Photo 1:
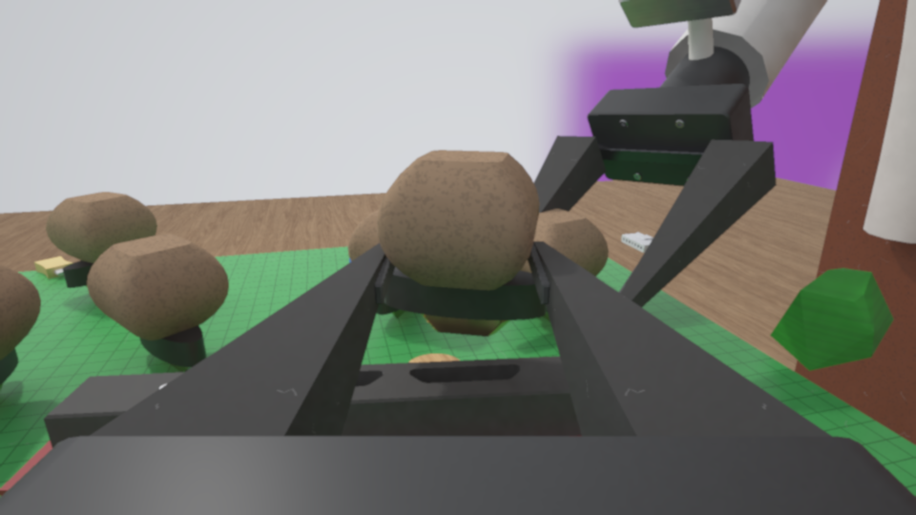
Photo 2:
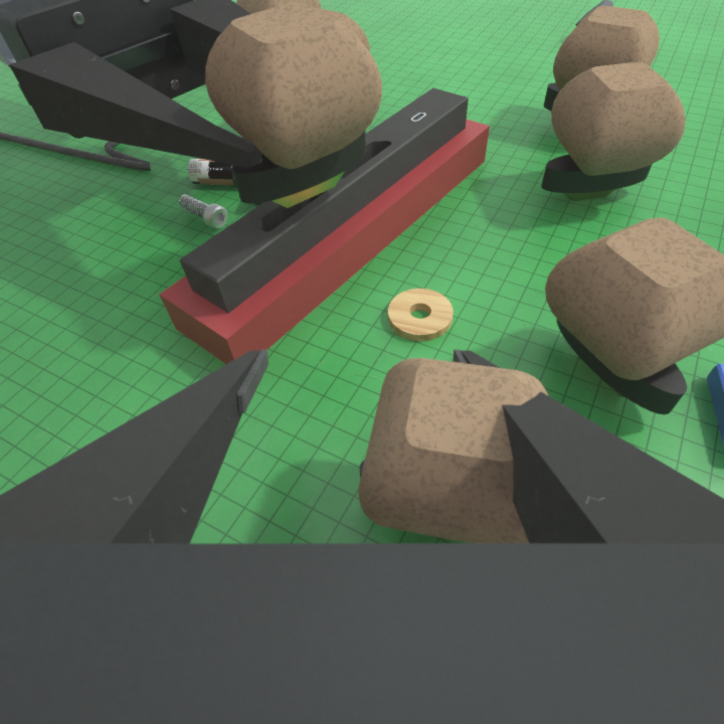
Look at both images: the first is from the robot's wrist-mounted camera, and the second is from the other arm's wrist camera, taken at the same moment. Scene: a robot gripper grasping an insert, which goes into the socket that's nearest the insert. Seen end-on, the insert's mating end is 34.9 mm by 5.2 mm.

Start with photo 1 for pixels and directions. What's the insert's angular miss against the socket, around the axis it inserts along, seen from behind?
15 degrees clockwise
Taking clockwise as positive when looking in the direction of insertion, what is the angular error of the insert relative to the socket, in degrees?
15°
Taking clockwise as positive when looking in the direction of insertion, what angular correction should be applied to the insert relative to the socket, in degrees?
-15°
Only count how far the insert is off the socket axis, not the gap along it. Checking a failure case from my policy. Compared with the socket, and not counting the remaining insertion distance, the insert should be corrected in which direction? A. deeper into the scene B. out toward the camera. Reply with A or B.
B
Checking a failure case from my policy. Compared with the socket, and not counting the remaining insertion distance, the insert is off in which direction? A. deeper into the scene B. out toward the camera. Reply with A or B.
A
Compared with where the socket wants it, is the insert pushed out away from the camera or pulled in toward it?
Pushed out
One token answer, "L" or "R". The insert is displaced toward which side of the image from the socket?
L
